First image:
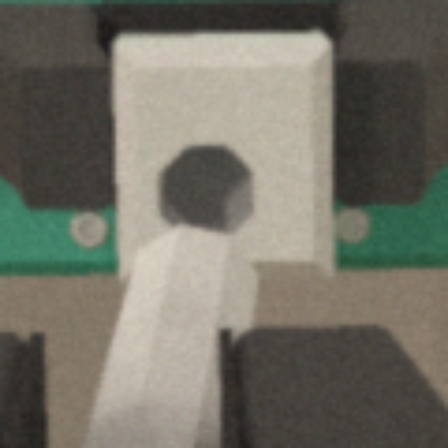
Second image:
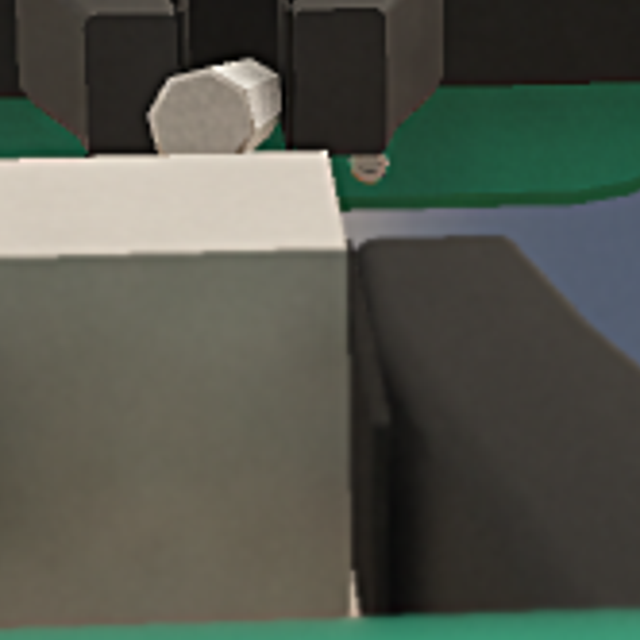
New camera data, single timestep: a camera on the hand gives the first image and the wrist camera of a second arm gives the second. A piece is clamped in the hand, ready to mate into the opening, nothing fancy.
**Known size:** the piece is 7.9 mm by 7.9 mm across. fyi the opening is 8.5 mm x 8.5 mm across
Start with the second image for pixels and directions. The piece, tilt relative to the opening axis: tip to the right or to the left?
Left

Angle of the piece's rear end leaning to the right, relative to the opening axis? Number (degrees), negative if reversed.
+4.1

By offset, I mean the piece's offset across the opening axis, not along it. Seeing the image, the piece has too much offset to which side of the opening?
The right

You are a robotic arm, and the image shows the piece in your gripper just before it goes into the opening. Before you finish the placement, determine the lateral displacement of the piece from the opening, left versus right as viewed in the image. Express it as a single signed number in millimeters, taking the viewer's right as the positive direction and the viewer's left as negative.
+0.9 mm

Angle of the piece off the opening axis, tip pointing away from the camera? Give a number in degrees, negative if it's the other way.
-9.8

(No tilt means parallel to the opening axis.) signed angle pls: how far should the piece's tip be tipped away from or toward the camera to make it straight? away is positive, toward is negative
+9.8°

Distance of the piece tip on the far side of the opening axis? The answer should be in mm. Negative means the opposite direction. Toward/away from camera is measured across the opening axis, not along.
-1.0

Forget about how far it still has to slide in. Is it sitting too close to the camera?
Yes
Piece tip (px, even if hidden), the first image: (193,285)
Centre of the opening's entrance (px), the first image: (207,194)
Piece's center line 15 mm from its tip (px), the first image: (177,363)
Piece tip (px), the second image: (201,122)
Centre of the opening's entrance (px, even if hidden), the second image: (183,379)
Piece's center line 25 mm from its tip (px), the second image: (221,112)
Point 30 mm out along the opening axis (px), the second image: (186,243)
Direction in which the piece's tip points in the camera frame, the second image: [-0.03, 0.12, -0.99]
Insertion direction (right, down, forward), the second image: [0.03, 0.29, -0.96]
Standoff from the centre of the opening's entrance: 64.1 mm
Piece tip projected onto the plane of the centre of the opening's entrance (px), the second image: (199,362)
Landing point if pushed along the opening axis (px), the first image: (196,184)

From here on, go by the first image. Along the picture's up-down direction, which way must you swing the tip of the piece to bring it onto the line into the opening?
Downward

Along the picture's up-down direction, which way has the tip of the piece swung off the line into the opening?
Upward
